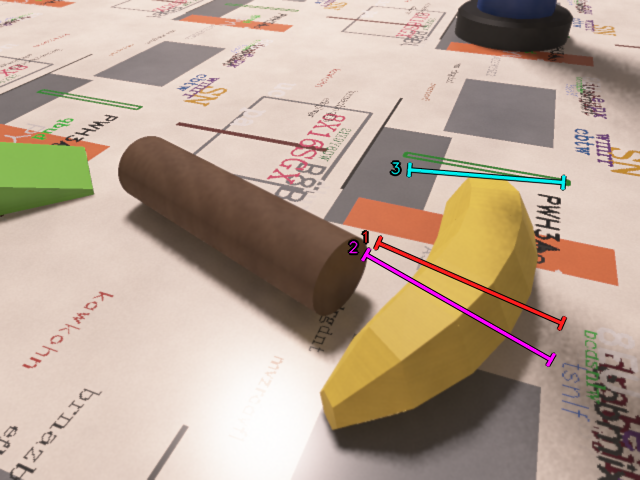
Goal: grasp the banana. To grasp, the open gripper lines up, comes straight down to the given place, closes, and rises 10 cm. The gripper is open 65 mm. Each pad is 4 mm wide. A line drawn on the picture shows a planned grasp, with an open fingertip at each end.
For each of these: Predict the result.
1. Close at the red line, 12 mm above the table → It's held firmly, and lifts cleanly.
